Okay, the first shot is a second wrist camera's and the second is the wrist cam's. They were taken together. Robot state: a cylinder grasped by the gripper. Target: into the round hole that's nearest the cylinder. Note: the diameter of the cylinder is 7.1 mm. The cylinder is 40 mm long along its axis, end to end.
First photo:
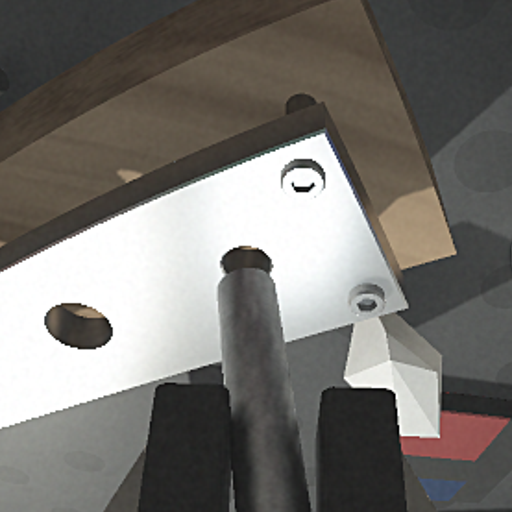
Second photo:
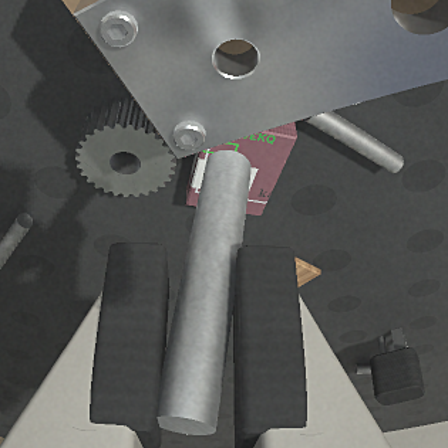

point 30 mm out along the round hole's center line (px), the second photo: (243, 192)
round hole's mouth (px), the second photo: (236, 59)
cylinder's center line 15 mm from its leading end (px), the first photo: (258, 390)
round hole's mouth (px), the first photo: (246, 265)
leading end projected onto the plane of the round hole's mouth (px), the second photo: (227, 107)
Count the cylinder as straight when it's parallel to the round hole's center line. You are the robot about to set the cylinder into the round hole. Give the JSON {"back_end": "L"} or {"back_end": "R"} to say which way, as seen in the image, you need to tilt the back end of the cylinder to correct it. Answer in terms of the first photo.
{"back_end": "L"}
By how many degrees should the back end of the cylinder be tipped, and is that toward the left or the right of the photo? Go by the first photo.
8°, toward the left.
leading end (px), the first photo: (246, 289)
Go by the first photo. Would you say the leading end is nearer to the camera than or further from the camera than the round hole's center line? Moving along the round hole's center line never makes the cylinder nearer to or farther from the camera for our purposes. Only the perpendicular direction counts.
nearer
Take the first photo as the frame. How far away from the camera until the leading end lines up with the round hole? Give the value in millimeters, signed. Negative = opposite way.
10.4
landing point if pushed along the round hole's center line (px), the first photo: (252, 211)
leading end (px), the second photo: (228, 167)
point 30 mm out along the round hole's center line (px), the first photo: (234, 439)
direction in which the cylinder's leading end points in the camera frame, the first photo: [-0.12, -0.82, 0.56]
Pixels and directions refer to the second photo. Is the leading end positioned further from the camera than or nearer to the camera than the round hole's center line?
further
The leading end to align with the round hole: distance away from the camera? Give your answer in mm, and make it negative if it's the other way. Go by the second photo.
-10.2
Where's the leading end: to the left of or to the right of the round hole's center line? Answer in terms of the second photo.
left
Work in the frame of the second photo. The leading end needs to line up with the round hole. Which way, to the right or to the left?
right
